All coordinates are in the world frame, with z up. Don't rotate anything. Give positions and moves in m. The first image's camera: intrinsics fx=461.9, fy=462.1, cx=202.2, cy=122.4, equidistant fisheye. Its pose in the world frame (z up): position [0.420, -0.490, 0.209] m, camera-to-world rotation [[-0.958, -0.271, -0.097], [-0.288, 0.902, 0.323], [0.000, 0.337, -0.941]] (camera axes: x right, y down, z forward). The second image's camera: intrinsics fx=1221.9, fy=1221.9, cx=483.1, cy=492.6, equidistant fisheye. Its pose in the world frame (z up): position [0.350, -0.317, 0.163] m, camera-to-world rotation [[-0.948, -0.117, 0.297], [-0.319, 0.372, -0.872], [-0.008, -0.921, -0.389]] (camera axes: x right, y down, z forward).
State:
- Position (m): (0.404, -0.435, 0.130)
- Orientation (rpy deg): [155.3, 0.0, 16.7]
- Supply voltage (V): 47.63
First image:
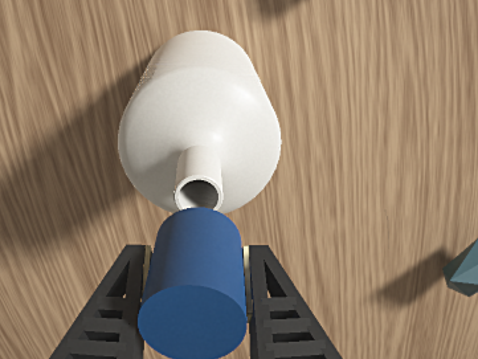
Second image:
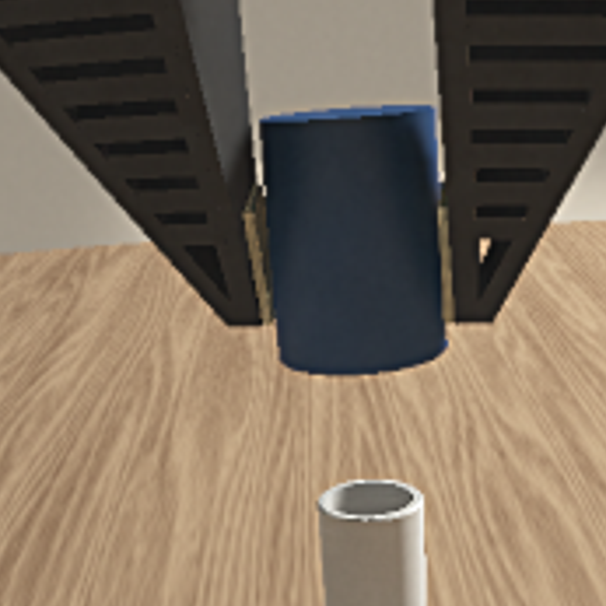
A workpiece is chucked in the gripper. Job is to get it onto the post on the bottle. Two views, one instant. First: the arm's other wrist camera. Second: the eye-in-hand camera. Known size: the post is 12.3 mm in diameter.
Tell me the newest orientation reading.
[155.3, 0.0, 16.7]
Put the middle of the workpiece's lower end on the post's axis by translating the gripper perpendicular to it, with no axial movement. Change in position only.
(0.001, -0.001, 0.000)
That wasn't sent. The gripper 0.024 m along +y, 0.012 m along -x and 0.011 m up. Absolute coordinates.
(0.392, -0.411, 0.141)
